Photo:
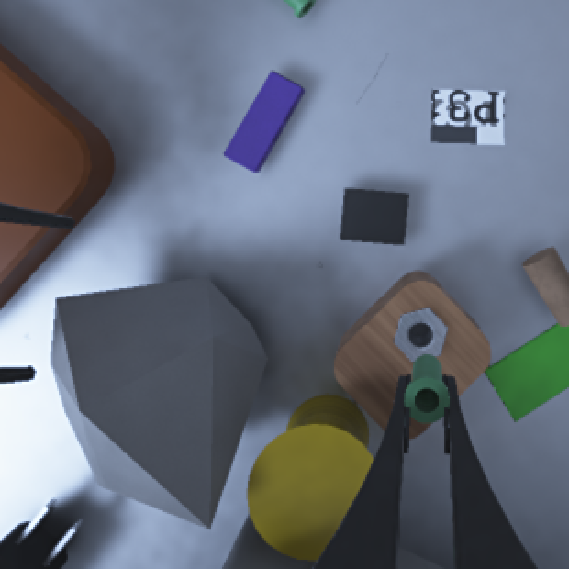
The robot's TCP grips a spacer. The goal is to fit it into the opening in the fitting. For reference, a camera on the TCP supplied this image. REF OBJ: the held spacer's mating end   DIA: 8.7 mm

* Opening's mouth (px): (421, 335)
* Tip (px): (427, 368)
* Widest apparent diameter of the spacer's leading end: 29 px
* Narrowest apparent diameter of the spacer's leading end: 28 px
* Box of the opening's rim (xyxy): [408, 323, 433, 348]
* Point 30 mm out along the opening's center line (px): (425, 358)
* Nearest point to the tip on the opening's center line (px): (427, 365)
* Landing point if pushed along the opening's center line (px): (420, 338)

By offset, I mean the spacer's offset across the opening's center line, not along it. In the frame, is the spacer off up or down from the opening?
down

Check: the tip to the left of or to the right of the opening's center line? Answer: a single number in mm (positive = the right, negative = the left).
0

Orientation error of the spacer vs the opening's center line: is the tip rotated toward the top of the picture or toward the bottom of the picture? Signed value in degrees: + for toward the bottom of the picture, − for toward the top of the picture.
-0.3
